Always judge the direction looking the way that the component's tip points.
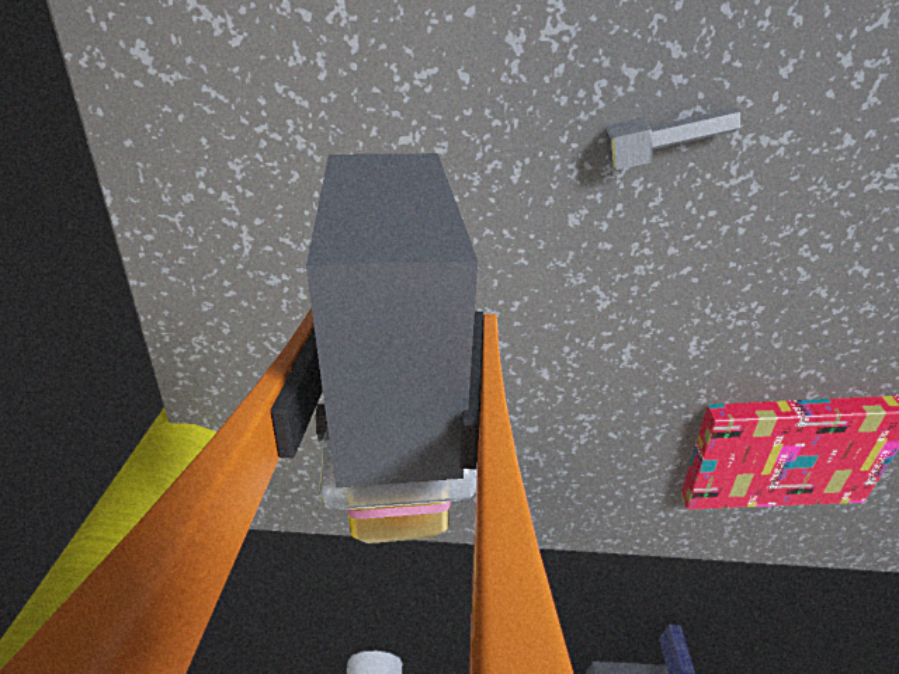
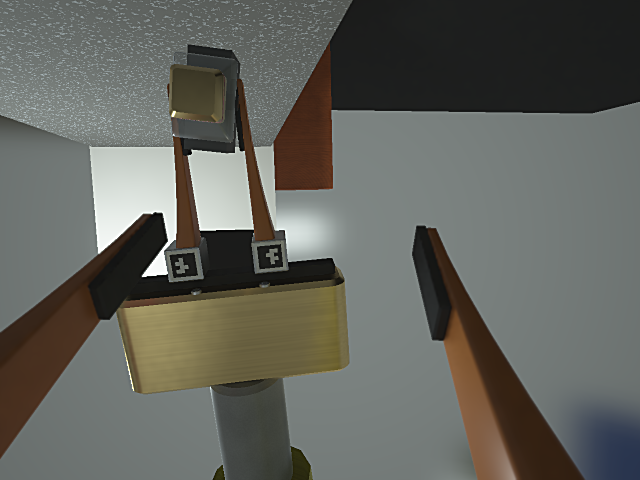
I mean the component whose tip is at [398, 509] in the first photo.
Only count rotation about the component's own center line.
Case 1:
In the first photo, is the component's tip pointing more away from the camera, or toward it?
away

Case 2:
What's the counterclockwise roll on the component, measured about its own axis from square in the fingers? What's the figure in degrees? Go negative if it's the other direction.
11

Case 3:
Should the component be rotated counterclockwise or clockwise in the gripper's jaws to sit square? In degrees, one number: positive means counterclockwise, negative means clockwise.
-11
